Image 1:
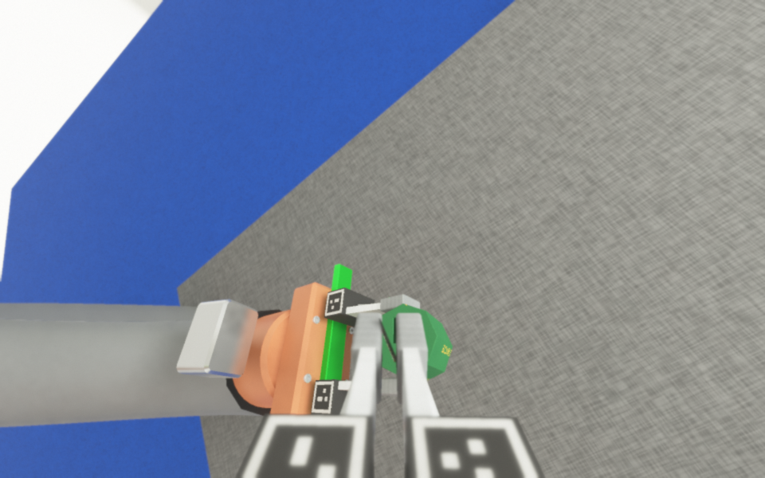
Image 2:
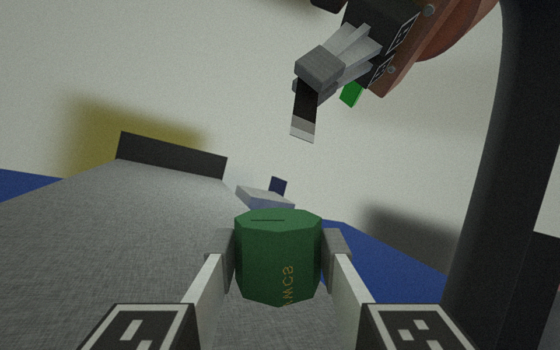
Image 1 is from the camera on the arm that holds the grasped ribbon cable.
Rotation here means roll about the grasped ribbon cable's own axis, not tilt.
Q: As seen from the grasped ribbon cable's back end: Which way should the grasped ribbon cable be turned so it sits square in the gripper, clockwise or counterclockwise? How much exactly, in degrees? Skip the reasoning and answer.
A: 23.5° clockwise
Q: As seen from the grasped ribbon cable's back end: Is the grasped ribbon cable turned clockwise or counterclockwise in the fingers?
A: counterclockwise
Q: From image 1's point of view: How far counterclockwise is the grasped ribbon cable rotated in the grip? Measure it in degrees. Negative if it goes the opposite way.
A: 23.5
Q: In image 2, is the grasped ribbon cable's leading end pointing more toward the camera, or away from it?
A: toward
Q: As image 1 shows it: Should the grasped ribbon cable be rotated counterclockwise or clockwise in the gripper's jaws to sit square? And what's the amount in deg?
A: 23.5° clockwise
